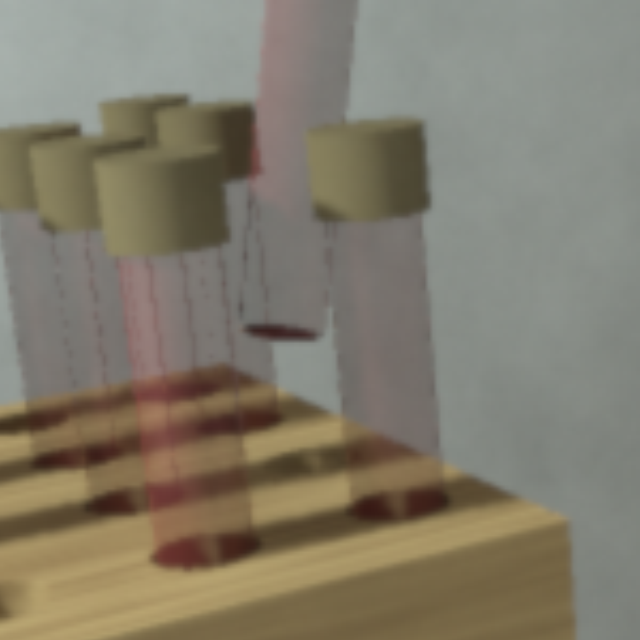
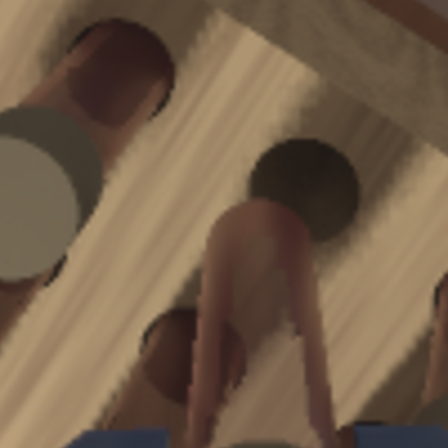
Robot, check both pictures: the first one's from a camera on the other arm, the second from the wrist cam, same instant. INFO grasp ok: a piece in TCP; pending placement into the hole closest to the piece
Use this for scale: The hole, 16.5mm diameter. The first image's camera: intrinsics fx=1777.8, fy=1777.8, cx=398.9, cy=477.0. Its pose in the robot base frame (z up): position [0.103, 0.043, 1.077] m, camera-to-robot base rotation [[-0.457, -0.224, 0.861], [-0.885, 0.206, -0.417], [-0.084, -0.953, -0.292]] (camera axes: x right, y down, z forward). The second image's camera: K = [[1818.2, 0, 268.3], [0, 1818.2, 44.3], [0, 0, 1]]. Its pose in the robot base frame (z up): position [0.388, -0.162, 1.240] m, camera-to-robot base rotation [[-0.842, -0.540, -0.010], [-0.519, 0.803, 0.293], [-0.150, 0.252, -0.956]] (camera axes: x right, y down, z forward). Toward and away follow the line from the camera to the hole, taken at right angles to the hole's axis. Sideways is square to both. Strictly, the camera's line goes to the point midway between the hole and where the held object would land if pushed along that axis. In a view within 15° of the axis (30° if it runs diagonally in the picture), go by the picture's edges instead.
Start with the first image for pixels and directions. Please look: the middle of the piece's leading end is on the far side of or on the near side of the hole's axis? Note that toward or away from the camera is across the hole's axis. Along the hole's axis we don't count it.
far side
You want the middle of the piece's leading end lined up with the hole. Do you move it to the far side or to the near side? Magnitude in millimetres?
near side, 1 mm
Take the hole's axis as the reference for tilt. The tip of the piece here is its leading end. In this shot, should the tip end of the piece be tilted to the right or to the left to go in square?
It should be tilted to the right.
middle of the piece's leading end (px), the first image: (281, 333)
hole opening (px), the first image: (312, 460)
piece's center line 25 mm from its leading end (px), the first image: (294, 182)
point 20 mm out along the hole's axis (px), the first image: (300, 345)
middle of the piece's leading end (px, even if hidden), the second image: (259, 250)
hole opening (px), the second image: (304, 191)
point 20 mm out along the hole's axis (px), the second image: (284, 241)
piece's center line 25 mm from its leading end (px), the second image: (259, 305)
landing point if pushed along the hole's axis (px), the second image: (282, 195)
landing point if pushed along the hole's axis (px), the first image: (294, 460)
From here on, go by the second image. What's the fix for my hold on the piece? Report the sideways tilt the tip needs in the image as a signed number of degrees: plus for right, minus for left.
6°
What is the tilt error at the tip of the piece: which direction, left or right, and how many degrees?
Left, 6°
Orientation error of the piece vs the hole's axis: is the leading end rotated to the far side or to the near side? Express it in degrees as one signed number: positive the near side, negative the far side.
-9
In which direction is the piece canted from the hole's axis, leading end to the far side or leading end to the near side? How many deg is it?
far side, 9°
